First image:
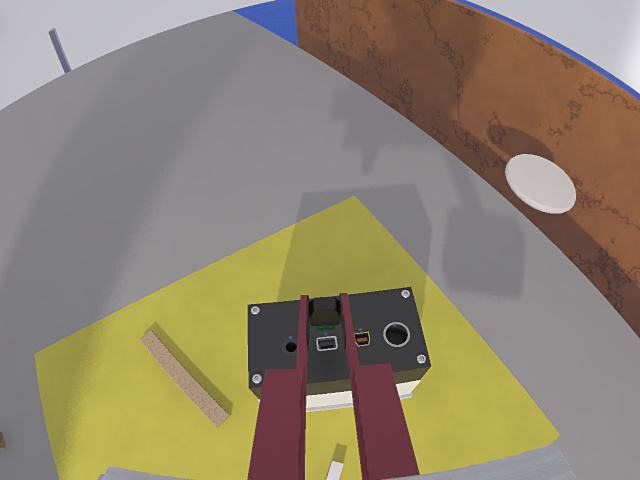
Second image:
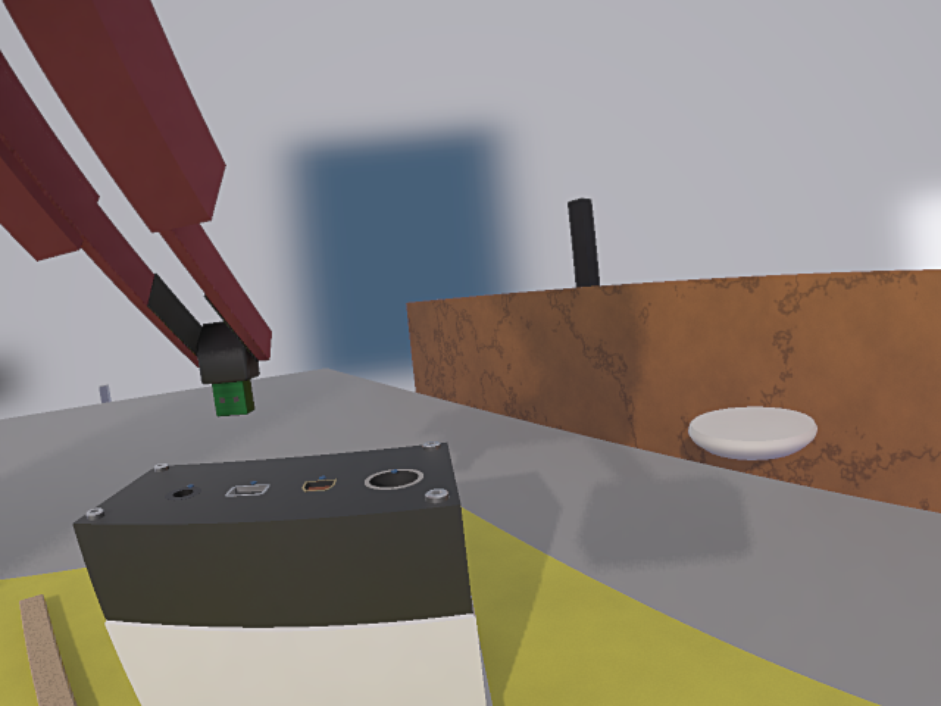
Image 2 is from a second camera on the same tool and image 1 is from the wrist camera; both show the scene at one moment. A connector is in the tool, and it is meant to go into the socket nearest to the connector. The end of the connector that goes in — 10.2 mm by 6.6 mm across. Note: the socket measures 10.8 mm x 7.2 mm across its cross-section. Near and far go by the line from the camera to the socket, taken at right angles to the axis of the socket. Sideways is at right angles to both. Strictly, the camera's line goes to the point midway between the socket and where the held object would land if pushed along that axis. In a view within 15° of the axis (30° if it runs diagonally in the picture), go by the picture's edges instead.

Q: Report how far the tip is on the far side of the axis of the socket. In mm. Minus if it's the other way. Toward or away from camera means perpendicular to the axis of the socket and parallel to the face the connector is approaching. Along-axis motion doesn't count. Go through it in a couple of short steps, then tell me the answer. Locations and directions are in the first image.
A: The first image: tip at (325, 325), socket at (326, 343)
The second image: tip at (236, 413), socket at (247, 490)
Let g be the gap along the axis, d the offset away from the first image's camera, and s the offset to the right in the first image
s ≈ -0.3 mm
In the first image it looks 10.5 mm out along the axis: 0.36 g + 0.93 d = 10.5
In the second image it looks 22.5 mm out along the axis: 0.95 g + 0.27 d - 0.13 s = 22.5
Solving: g = 23.0 mm, d = 2.4 mm
So: 2.4

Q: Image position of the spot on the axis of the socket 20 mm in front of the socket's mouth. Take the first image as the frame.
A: (326, 330)

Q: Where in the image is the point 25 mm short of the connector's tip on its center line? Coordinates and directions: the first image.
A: (324, 304)

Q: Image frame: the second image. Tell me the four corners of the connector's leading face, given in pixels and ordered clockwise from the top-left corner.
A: (216, 417), (225, 412), (255, 409), (247, 414)

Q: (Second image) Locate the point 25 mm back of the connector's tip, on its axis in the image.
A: (224, 327)

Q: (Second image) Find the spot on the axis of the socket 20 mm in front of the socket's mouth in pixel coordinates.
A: (235, 424)

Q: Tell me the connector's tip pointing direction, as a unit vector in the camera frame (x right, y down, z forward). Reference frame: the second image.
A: [0.10, 0.99, 0.10]

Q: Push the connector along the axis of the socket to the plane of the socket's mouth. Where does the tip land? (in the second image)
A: (249, 487)

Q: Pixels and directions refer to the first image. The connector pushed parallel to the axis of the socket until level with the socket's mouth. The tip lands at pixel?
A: (326, 339)
